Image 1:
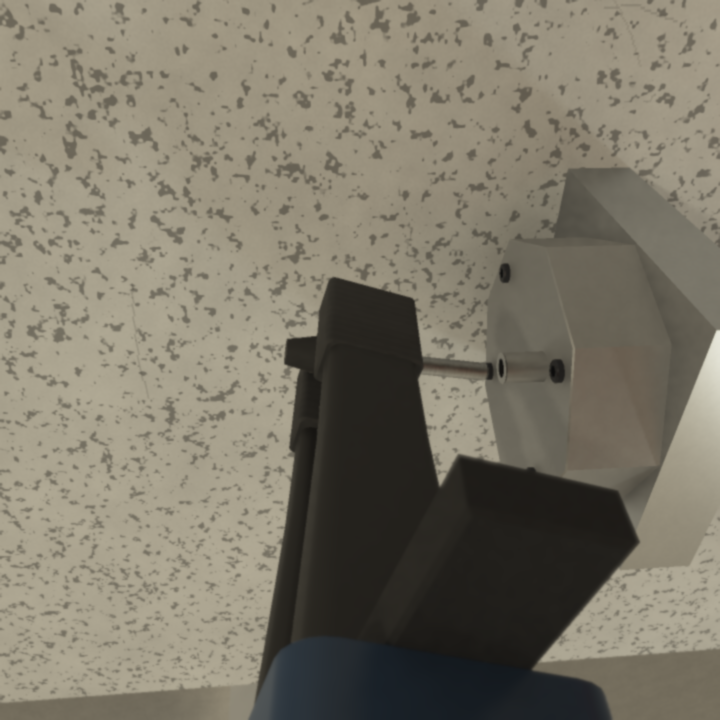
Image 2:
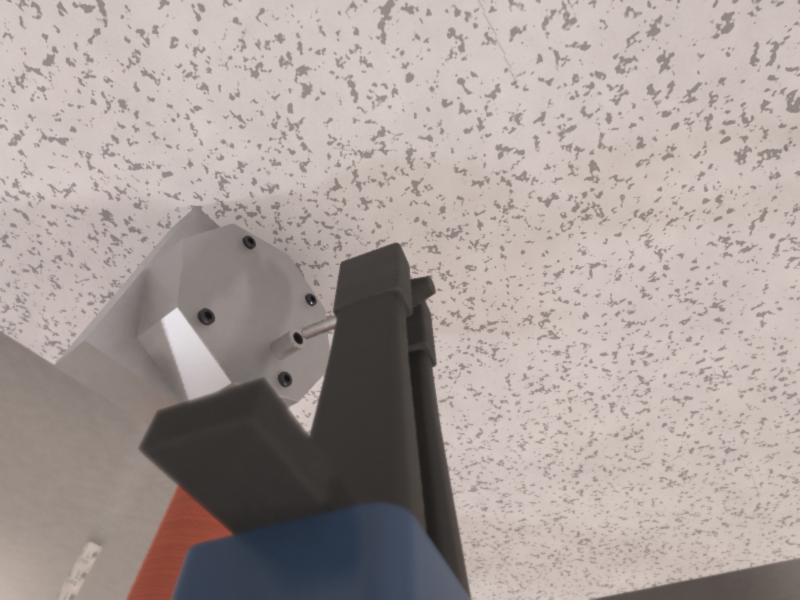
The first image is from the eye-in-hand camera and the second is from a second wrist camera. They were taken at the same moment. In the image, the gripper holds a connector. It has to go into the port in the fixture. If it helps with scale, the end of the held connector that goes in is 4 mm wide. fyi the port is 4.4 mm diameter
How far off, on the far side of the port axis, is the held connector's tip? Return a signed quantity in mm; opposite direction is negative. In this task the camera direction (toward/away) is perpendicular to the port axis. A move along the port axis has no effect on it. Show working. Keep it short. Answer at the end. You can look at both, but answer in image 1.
Image 1: tip at (486, 372), port at (501, 368)
Image 2: tip at (304, 334), port at (298, 338)
Let g be the gap along the axis, d the offset away from image 1's camera, and s the offset downward in image 1
s ≈ 0.7 mm
In image 1 it looks 3.3 mm out along the axis: 0.96 g + 0.28 d = 3.3
In image 2 it looks -0.2 mm across the axis (down is positive): -0.91 d - 0.41 s = -0.2
Solving: g = 3.5 mm, d = -0.1 mm
Answer: -0.1
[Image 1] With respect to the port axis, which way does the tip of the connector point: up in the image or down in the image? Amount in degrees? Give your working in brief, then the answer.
Tip at (486, 372)
30 mm back along its center line: (354, 358)
If it were straight, that would be at (351, 377)
The difference has a component of 18.7 px up in the image
At about 4.62 px/mm, that's 18.7 / 4.62 = 4.0 mm
Its back end leans asin(4.0 / 30) = 8° that way, so its tip points down in the image
Answer: 8 degrees down
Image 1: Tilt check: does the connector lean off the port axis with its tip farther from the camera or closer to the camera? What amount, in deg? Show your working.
If it were straight, the connector would be seen about 75° from end-on
It's seen about 69° from end-on
Its back end leans 75 - 69 = 6° closer to the camera, so its tip points farther from the camera
Answer: 6 degrees farther
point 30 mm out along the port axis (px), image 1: (367, 373)
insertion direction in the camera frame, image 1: [1.00, -0.04, 0.08]
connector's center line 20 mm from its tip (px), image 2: (357, 313)
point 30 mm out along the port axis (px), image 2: (369, 295)
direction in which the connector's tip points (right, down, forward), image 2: [-0.88, 0.34, 0.34]
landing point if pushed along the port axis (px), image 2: (296, 338)
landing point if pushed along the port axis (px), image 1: (501, 371)
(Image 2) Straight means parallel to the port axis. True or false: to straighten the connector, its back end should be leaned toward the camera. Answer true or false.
true
